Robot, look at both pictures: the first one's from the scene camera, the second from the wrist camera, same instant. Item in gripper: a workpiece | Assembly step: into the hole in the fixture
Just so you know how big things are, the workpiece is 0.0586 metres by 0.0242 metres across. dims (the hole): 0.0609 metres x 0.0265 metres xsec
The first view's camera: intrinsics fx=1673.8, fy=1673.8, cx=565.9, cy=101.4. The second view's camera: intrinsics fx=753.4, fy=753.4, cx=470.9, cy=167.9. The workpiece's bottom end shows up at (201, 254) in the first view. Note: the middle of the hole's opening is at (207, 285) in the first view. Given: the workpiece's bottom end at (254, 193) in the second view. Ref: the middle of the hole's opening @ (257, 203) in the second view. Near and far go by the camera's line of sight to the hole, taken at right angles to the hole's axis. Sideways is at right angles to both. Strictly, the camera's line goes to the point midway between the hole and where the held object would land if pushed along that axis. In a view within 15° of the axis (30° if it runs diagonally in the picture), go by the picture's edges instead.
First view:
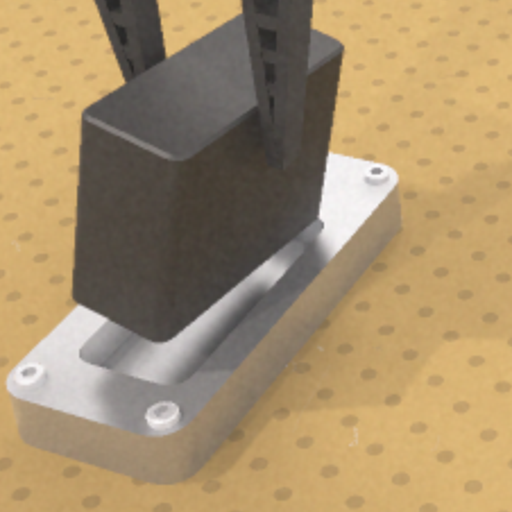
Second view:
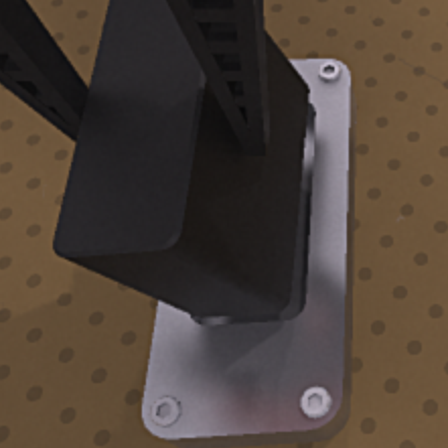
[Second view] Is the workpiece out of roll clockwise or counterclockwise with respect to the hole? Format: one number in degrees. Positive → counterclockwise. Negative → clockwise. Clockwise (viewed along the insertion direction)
-4
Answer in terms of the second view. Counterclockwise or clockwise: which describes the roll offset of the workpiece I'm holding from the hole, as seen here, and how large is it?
Clockwise, 4°.
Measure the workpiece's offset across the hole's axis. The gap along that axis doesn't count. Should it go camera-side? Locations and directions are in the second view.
No.
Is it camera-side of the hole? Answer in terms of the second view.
Yes.
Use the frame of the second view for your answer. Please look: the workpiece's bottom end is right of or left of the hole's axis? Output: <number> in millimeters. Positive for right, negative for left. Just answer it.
0
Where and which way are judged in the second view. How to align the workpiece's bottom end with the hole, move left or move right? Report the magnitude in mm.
0 mm
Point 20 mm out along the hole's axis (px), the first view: (194, 209)
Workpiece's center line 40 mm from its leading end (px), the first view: (218, 98)
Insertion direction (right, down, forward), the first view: [0.02, 0.85, 0.53]
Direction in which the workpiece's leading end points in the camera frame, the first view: [-0.20, 0.83, 0.52]
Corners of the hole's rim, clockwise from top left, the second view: (216, 104), (316, 99), (305, 319), (186, 326)
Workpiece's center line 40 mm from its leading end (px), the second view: (158, 113)
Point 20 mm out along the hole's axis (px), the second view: (235, 161)
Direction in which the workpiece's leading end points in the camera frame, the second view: [0.20, 0.41, 0.89]
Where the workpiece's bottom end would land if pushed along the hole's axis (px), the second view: (261, 207)
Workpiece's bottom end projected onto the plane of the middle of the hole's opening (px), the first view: (206, 281)
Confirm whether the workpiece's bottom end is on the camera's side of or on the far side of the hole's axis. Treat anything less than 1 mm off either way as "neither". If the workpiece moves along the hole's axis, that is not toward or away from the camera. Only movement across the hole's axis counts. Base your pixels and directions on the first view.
Far side
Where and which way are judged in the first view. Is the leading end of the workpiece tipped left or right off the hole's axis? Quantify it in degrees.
Left, 12°
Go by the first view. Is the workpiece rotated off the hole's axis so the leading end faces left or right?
Left
